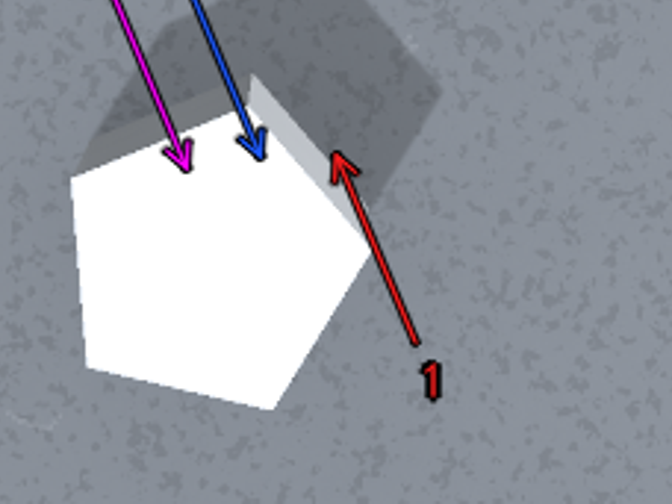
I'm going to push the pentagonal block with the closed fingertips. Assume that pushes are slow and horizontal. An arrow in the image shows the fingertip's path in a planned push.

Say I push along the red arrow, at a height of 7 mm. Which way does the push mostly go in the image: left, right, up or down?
up

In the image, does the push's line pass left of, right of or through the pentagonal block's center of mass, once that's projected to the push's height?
Right of it

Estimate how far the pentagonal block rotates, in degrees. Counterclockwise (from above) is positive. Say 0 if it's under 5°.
33
